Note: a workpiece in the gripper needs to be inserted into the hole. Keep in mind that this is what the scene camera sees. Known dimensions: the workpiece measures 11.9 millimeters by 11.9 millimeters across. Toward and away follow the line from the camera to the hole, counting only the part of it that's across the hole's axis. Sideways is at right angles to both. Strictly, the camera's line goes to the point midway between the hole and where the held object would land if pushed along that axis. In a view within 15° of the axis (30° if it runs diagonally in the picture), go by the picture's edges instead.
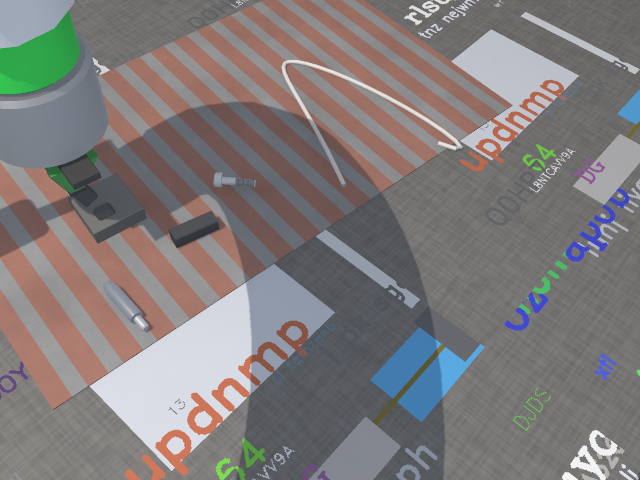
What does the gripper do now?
Swing the workpiece's tail end 26.8° right and 18.5° toward the camera, pivoting on its tip. Shift the workpiece 5.9 mm right and 6.0 mm toward the camera. Then guide it straight in.
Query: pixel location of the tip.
(90, 199)
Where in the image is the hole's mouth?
(104, 211)
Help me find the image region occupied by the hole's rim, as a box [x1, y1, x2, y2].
[91, 201, 116, 221]
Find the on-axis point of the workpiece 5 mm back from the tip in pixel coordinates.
(85, 194)
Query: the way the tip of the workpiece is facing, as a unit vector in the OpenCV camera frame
[0.50, 0.56, 0.66]
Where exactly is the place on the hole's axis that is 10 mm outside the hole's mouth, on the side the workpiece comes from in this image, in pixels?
(101, 202)
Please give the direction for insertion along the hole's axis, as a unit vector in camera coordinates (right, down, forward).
[-0.04, 0.59, 0.80]
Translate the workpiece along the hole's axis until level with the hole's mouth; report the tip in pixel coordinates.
(93, 207)
